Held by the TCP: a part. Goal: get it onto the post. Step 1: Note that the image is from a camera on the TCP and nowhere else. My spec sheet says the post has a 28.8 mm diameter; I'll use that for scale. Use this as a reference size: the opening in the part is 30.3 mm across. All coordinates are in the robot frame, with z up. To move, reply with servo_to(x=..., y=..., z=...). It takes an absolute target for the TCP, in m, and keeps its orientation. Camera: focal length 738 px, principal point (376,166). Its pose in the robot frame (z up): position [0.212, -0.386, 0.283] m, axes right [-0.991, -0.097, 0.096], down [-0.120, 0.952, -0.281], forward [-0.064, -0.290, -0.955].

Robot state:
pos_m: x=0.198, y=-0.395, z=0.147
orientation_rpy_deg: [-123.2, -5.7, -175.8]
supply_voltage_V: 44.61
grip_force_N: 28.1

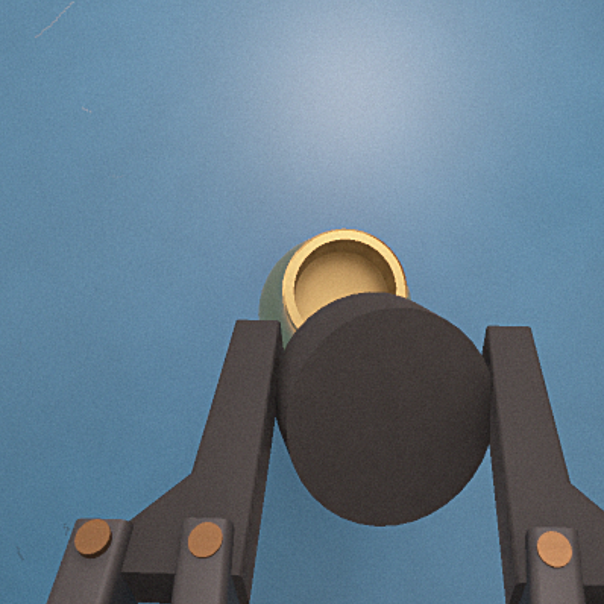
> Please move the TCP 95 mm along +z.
servo_to(x=0.198, y=-0.395, z=0.242)
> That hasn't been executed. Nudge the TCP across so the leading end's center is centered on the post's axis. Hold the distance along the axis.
servo_to(x=0.203, y=-0.416, z=0.147)
